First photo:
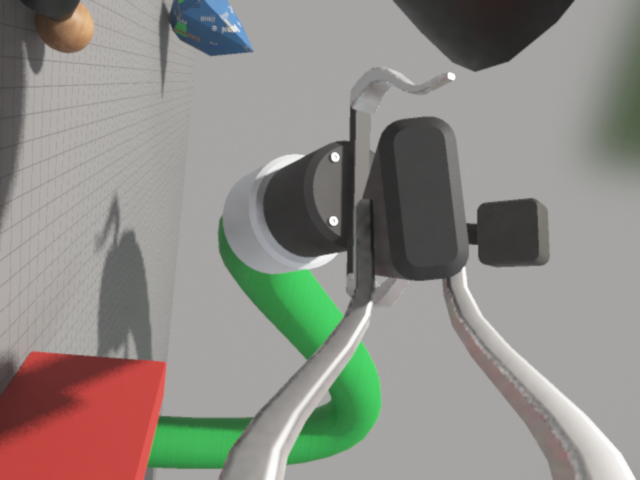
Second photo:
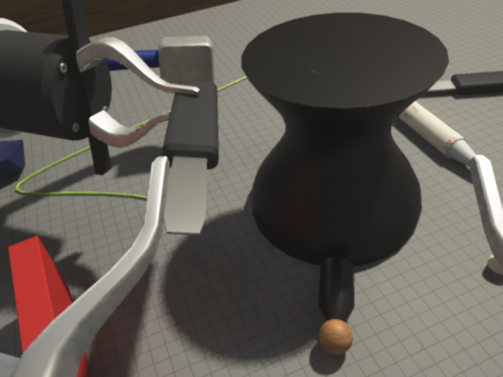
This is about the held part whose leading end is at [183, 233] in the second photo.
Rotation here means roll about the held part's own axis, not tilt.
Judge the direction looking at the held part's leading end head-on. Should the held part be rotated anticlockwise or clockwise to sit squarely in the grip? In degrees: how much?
Anticlockwise, 6°
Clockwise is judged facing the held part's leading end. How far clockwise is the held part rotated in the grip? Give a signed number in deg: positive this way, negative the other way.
6
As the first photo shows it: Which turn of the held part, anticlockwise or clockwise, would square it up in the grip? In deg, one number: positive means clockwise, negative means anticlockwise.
6
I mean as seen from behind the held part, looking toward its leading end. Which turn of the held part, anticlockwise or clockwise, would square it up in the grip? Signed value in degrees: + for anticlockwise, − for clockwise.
-6
